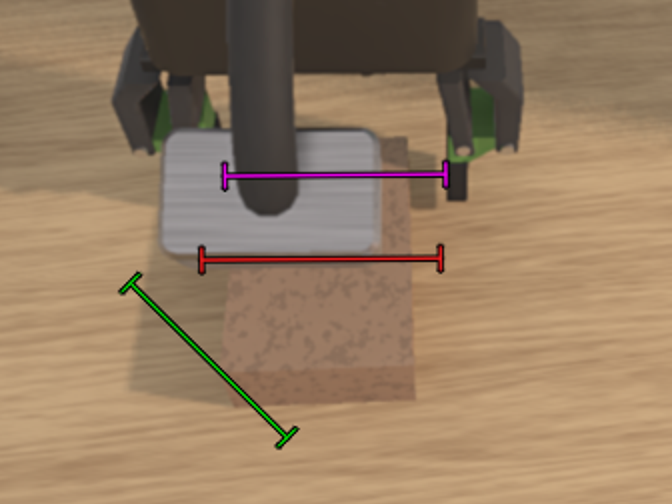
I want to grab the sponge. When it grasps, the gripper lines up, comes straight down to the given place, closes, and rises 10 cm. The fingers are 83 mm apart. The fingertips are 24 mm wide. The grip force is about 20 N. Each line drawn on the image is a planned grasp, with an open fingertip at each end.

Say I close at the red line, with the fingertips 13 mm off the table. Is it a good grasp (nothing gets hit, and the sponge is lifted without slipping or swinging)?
Yes.
